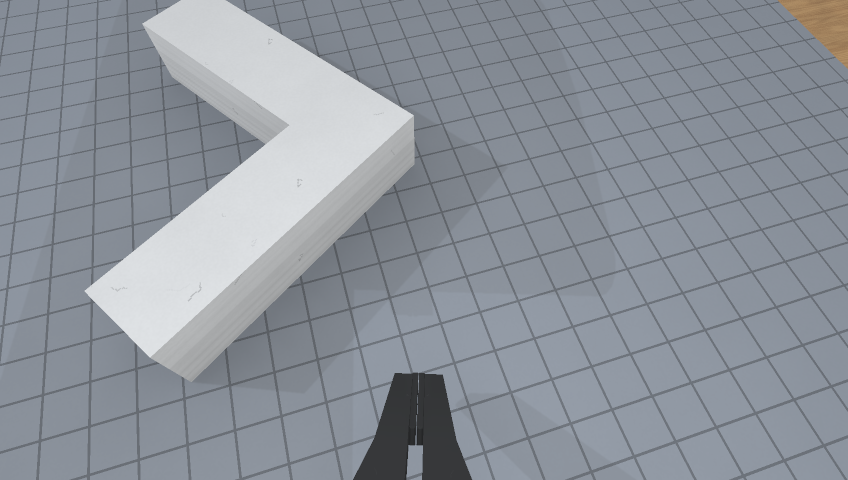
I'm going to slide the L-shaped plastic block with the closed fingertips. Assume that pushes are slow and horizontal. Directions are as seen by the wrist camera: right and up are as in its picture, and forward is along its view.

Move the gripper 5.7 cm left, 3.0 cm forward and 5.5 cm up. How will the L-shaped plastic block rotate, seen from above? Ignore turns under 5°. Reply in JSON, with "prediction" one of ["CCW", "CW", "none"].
{"prediction": "CW"}

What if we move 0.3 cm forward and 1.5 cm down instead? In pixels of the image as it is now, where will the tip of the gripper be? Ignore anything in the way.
[418, 432]
